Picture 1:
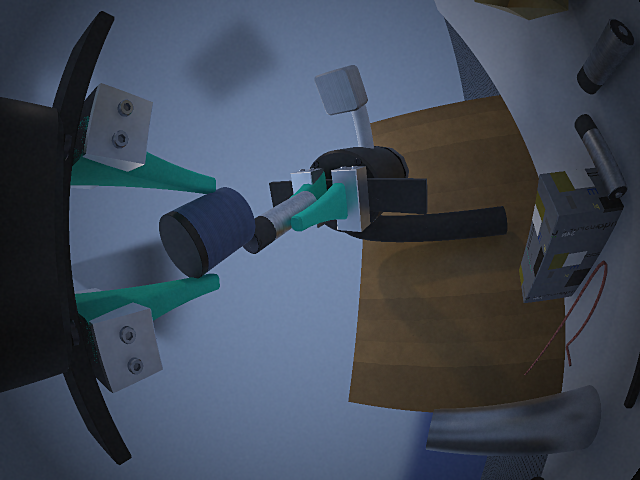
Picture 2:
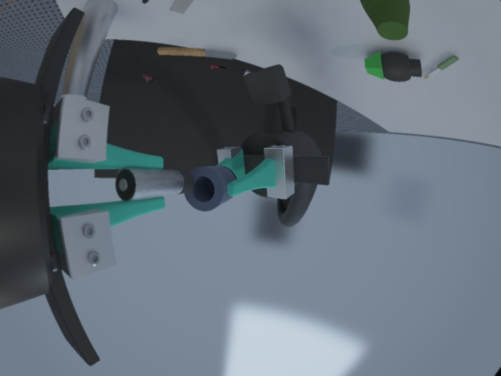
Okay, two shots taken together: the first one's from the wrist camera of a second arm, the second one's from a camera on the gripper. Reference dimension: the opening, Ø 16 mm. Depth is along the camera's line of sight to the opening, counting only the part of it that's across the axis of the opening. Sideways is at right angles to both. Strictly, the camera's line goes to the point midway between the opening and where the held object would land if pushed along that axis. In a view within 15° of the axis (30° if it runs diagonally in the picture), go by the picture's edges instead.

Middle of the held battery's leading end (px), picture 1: (247, 240)
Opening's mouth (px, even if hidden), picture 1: (231, 216)
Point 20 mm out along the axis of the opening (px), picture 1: (259, 200)
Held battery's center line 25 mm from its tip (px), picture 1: (281, 218)
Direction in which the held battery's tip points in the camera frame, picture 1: [-0.54, 0.44, -0.72]
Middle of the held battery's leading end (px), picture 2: (184, 181)
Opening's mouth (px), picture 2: (202, 189)
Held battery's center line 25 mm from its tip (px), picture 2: (160, 183)
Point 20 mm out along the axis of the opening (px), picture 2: (186, 194)
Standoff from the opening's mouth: 1 mm
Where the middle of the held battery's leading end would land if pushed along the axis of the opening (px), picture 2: (184, 181)
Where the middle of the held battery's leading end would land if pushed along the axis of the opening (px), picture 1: (246, 241)
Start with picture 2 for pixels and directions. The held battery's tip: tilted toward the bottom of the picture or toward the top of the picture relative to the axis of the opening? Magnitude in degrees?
4° down
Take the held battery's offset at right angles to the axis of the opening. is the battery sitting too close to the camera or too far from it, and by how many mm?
too far from the camera, 11 mm
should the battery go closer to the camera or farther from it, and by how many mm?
closer to the camera, 11 mm
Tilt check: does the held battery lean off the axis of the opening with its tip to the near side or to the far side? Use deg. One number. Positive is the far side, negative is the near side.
+1
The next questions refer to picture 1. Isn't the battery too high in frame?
No
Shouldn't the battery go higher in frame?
Yes
